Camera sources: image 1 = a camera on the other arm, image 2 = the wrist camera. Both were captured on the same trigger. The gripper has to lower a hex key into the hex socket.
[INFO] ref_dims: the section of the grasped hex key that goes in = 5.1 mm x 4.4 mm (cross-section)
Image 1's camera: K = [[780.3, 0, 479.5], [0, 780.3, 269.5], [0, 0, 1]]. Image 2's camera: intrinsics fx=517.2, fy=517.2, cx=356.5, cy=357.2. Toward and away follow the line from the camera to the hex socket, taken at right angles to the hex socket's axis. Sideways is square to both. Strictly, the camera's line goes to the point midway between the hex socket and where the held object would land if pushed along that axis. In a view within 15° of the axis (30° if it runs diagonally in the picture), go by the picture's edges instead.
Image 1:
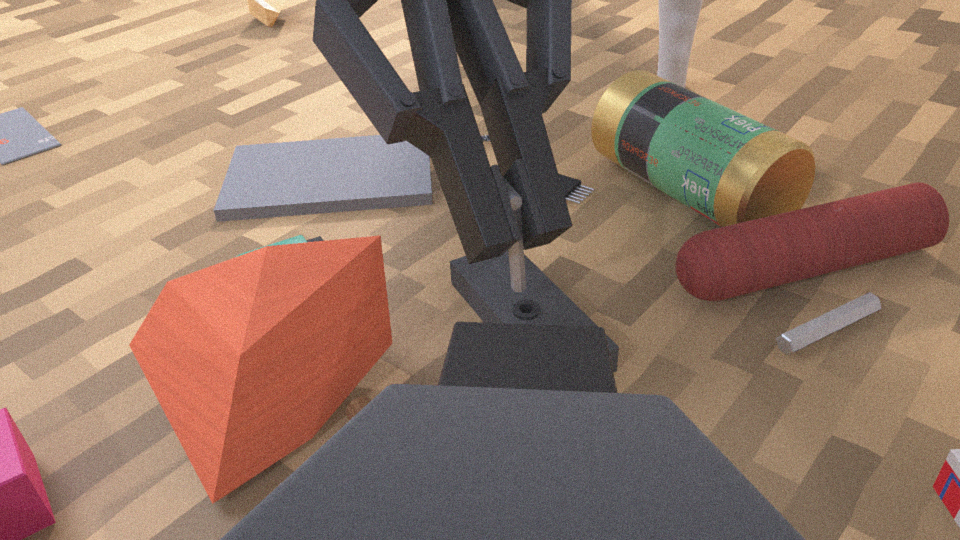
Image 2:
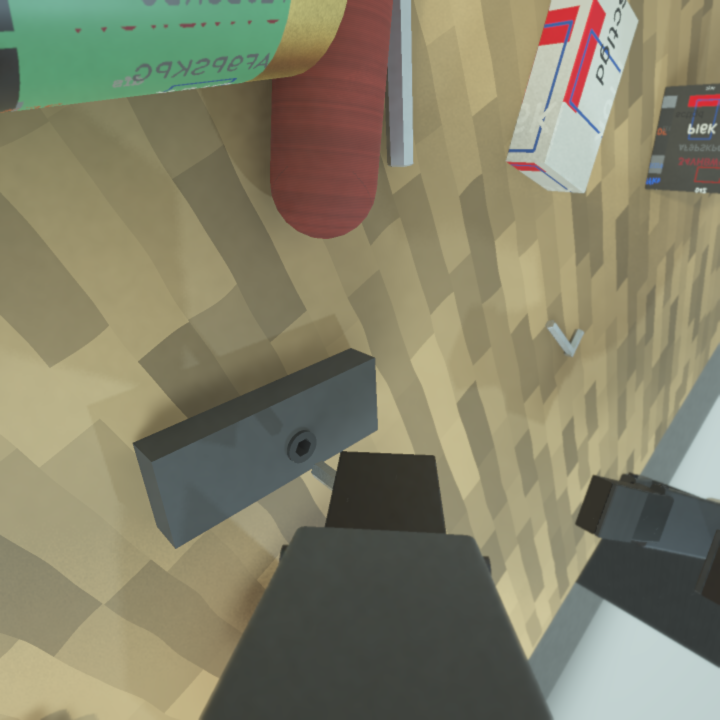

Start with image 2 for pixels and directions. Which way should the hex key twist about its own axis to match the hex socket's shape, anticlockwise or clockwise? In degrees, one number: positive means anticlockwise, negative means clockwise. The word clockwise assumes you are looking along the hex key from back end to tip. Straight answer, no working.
6
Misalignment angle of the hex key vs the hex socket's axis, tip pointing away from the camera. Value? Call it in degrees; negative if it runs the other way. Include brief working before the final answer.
Tip at [317, 468]
10 mm back along its center line: [341, 486]
If it were straight, that would be at [341, 485]
The difference has a component of 1.0 px further from the camera
At about 2.34 px/mm, that's 1.0 / 2.34 = 0.4 mm
Its back end leans asin(0.4 / 10) = 2° that way, so its tip points nearer to the camera
Answer: -2
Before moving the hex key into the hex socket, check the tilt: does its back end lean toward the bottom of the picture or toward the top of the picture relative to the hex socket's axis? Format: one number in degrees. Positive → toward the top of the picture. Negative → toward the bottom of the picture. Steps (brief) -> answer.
Tip at [317, 468]
10 mm back along its center line: [341, 486]
If it were straight, that would be at [341, 485]
The difference has a component of 1.4 px toward the bottom of the picture
At about 3.95 px/mm, that's 1.4 / 3.95 = 0.4 mm
Its back end leans asin(0.4 / 10) = 2° that way, so its tip points toward the top of the picture
Answer: -2
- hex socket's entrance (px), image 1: [526, 308]
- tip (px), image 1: [518, 288]
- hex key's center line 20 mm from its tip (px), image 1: [515, 241]
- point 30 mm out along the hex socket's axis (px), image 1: [526, 236]
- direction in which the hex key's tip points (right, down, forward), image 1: [0.09, 0.78, 0.62]
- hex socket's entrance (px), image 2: [303, 447]
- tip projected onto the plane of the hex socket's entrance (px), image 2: [298, 455]
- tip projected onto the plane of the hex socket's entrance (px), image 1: [519, 307]
